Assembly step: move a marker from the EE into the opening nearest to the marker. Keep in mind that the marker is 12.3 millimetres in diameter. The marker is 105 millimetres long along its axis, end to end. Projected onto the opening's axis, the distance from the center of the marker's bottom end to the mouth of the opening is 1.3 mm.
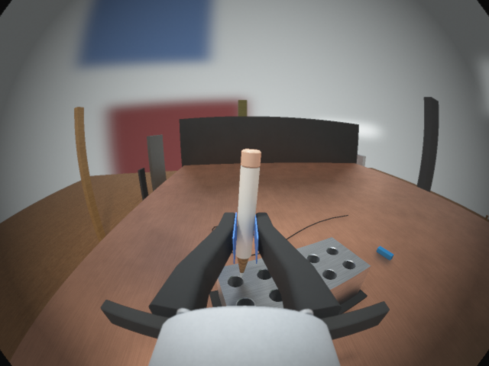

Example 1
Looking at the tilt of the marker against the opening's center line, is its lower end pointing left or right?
left
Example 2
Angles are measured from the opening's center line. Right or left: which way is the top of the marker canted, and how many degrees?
Right, 4 degrees
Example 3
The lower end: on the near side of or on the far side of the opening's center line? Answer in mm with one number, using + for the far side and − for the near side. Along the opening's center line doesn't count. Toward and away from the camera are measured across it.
+4
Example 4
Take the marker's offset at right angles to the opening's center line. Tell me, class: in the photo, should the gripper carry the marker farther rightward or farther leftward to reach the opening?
It should carry it farther leftward.
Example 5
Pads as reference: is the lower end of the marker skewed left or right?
left
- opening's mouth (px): [235, 281]
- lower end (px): [241, 276]
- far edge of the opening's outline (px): [235, 275]
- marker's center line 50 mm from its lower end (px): [245, 228]
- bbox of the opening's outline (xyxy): [227, 275, 243, 286]
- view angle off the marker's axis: 45 degrees
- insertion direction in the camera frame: [0.01, 0.96, 0.28]
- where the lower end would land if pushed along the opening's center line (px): [241, 277]
